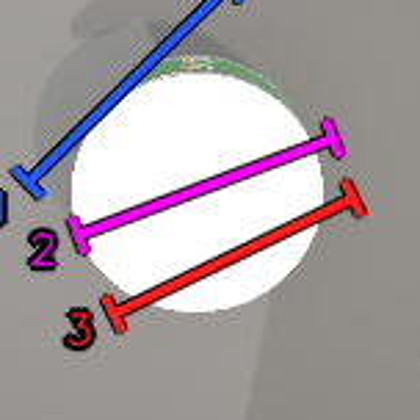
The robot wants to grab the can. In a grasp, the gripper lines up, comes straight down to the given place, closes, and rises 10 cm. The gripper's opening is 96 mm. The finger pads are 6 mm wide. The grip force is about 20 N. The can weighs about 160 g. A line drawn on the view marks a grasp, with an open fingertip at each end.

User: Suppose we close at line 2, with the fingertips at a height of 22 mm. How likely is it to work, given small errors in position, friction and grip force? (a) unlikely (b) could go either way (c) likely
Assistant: c
